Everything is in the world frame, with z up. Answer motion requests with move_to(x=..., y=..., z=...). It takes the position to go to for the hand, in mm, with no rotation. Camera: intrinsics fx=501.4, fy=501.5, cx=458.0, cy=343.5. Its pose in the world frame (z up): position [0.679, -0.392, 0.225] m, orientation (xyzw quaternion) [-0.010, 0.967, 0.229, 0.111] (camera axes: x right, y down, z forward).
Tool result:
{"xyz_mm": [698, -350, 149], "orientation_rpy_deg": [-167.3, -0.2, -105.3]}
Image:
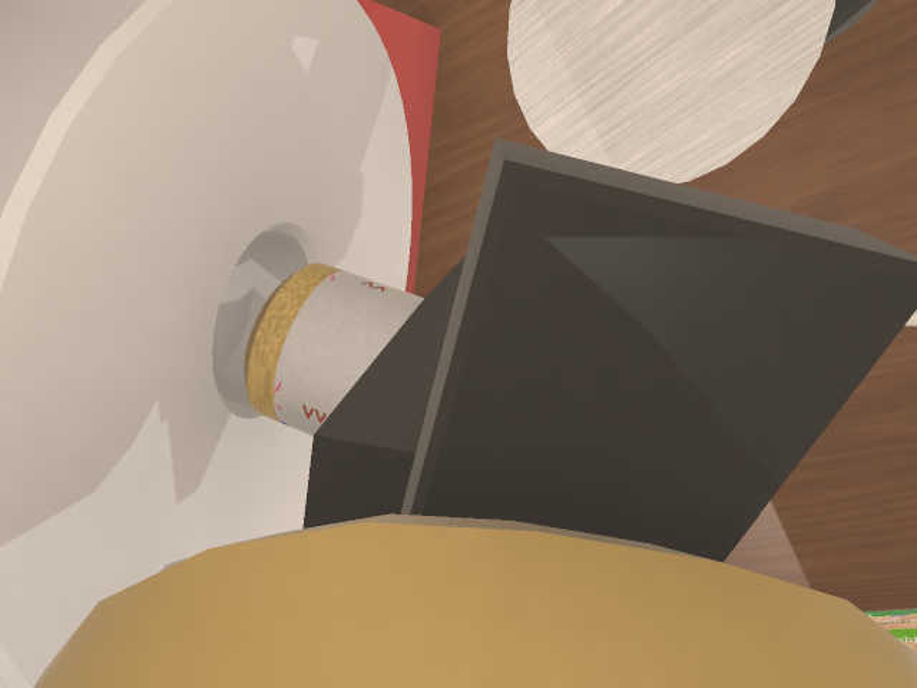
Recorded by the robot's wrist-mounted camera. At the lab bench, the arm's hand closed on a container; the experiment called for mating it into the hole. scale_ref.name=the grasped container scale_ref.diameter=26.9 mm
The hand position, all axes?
[698, -350, 149]

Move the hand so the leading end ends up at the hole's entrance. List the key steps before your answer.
Now at [698, -350, 149]
Move by [3, -1, -2]
x: 698 + 3 = 701
y: -350 - 1 = -351
z: 149 - 2 = 147
Answer: move_to(x=701, y=-351, z=147)
